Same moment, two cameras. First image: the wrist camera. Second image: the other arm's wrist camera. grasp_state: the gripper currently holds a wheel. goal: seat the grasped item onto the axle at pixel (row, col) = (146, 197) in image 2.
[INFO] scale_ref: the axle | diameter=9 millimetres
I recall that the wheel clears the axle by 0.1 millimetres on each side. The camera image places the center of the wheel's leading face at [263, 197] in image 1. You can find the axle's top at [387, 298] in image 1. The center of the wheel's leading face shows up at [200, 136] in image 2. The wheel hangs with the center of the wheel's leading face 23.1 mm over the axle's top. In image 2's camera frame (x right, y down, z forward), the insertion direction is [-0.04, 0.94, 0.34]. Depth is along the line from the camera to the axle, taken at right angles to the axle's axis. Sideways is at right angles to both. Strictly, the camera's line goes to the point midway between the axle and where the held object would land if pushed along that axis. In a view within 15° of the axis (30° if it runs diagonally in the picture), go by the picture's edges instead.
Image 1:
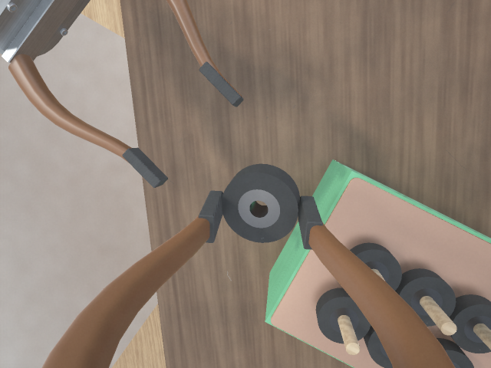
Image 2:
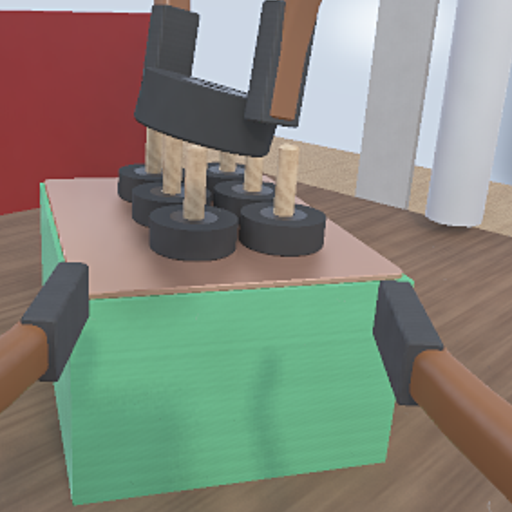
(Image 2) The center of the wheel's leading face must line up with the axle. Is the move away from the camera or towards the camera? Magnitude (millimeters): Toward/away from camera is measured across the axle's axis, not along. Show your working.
Image 2: leading end at [200, 136], axle at [197, 146]
Image 1: leading end at [263, 197], axle at [387, 298]
Let g be the gap along the axis, d the offset away from image 2's camera, and s the offset to the right in image 2
s ≈ 1.1 mm
In image 2 it looks 2.8 mm out along the axis: 0.98 g + 0.2 d = 2.8
In image 1 it looks -67.3 mm out along the axis: 0.55 g + 0.8 d + 0.22 s = -67.3
Solving: g = 23.4 mm, d = -100.5 mm
So: away, 100.5 mm
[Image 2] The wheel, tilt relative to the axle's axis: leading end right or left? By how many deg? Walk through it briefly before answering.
Leading end at [200, 136]
10 mm back along its center line: [210, 100]
If it were straight, that would be at [202, 99]
The difference has a component of 8.4 px right
At about 3.71 px/mm, that's 8.4 / 3.71 = 2.3 mm
Its tail end leans asin(2.3 / 10) = 13° that way, so its leading end points left
So: left, 13°
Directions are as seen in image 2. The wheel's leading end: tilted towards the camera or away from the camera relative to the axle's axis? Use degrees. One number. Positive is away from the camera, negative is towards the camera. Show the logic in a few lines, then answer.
If it were straight, the wheel would be seen about 79° from end-on
It's seen about 83° from end-on
Its tail end leans 83 - 79 = 4° away from the camera, so its leading end points towards the camera
So: -4
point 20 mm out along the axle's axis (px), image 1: [400, 317]
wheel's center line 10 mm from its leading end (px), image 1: [260, 205]
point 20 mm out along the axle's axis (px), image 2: [199, 98]
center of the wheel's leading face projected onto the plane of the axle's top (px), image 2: [196, 217]
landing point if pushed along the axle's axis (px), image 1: [266, 189]
